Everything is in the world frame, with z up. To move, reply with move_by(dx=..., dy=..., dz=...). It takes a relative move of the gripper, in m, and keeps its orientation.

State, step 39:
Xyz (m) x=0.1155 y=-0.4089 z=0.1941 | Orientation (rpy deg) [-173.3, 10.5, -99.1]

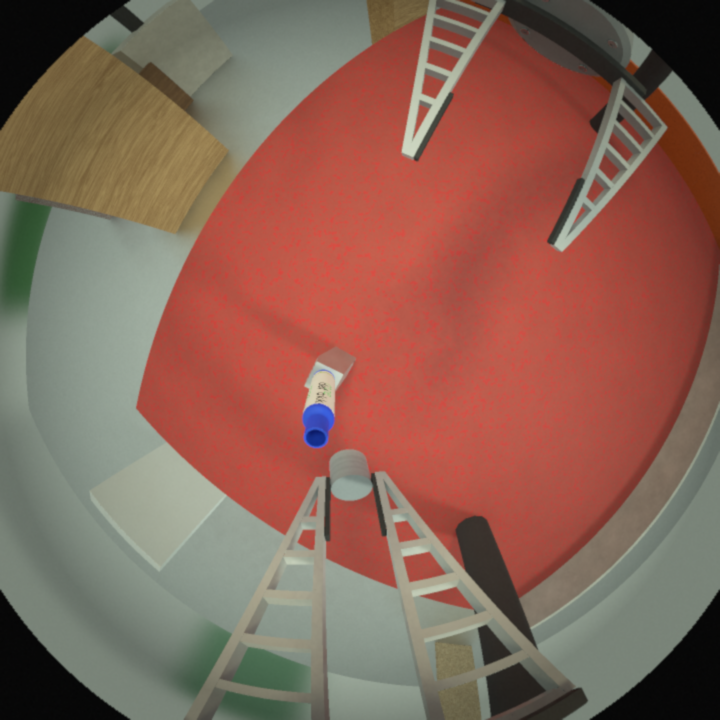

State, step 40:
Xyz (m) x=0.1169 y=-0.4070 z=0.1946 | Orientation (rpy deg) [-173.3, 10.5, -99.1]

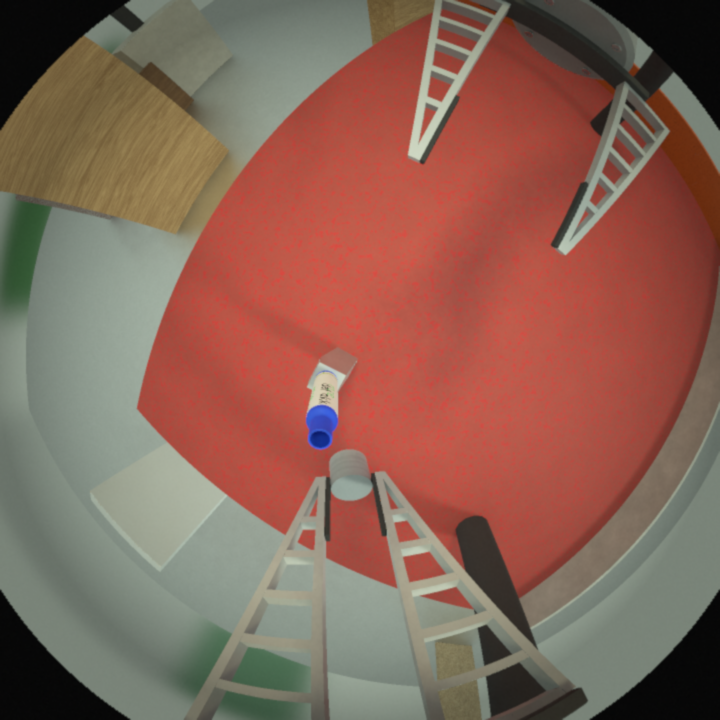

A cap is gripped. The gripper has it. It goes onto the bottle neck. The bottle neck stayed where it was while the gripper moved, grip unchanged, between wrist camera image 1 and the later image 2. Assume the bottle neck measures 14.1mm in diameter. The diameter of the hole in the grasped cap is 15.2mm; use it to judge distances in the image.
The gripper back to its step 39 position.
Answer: move_by(dx=-0.0014, dy=-0.0019, dz=-0.0005)
